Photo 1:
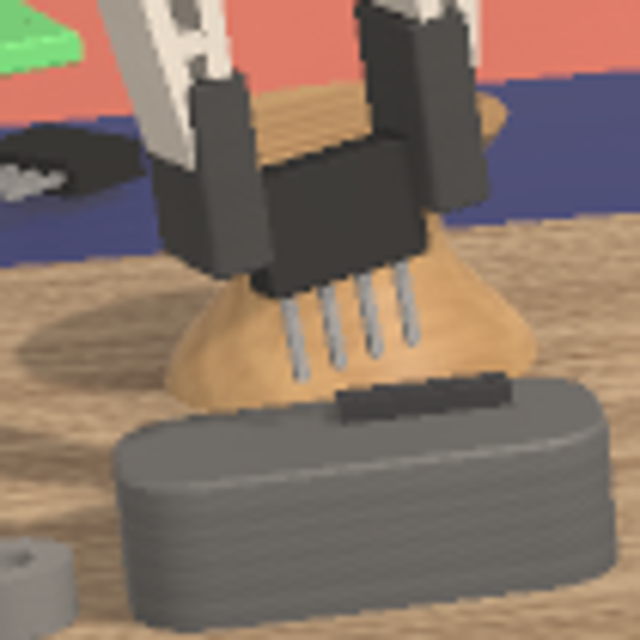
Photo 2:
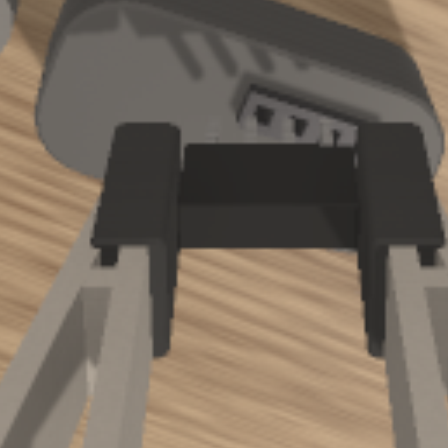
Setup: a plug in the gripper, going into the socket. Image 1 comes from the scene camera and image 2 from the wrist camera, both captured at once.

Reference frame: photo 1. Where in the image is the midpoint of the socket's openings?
[422, 386]
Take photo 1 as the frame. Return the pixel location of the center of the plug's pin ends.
[358, 361]
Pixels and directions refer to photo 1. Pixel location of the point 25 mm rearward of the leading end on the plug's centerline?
[322, 164]
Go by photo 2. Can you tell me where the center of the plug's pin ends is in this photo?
[269, 123]
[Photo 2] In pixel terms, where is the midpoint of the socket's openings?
[313, 132]
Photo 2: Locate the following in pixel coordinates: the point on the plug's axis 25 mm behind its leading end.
[267, 222]
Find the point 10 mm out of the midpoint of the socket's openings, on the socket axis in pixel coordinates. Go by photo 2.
[320, 169]
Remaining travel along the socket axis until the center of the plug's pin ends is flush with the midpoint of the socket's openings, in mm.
3.7 mm
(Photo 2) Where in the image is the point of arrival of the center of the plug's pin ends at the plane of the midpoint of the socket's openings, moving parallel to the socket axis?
[268, 109]
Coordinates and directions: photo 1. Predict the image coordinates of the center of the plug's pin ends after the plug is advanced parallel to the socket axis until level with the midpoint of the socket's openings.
[361, 391]
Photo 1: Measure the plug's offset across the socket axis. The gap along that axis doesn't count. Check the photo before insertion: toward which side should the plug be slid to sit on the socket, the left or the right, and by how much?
The right, 7.4 mm
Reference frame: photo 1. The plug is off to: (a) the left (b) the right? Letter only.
a
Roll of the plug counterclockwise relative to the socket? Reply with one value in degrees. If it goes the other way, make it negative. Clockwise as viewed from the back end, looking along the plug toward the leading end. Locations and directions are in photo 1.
22
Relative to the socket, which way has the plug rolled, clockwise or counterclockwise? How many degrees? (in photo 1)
Counterclockwise, 22 degrees
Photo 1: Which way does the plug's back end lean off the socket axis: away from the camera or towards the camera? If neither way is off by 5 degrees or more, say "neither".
neither
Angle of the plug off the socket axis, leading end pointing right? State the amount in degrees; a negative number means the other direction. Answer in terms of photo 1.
5
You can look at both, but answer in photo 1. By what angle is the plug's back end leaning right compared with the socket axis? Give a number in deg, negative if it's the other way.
-5
